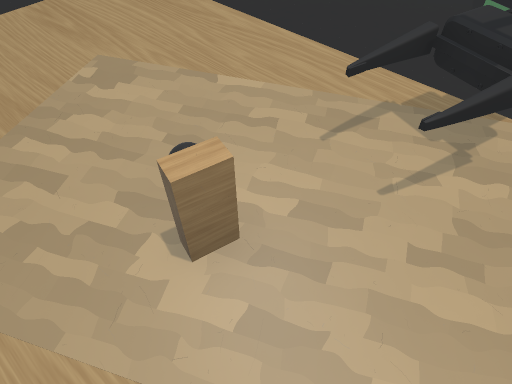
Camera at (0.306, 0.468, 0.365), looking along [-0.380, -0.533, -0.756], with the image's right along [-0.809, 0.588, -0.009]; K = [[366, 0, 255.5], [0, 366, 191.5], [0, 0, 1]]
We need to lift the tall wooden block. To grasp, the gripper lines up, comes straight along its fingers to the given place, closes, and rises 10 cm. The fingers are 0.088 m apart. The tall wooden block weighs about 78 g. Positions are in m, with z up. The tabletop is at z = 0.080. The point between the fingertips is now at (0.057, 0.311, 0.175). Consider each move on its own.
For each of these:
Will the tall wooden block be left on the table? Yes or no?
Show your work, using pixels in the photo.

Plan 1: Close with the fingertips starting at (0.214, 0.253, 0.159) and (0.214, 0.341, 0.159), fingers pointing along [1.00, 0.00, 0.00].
Open fingertips: (195, 146) and (258, 214)
Their height above the table: 0.079 m
Way in: clear.
The fingers overlap it by 0.008 m from their tips.
Width at the pads: 0.026 m
Once gripped, the pads press on it about 5° from head-on.
Weight: about 78 g
Center of mass: (203, 204)
The pads can hold that.
Answer: No

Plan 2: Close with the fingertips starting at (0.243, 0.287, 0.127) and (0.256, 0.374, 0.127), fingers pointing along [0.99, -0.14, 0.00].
Open fingertips: (190, 212) and (237, 302)
Their height above the table: 0.047 m
Way in: a finger hits the tall wooden block at (229, 193).
Answer: Yes

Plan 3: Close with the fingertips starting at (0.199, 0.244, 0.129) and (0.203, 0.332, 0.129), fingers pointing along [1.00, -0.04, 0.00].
Open fingertips: (208, 159) and (262, 223)
Their height above the table: 0.049 m
Way in: clear.
Between the pads: nothing. They close 0.006 m short of it.
Answer: Yes

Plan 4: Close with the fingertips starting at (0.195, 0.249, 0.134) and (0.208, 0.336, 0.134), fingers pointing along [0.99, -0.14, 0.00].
Open fingertips: (214, 156) and (261, 226)
Their height above the table: 0.054 m
Way in: clear.
Between the pads: nothing. They close 0.005 m short of it.
Answer: Yes
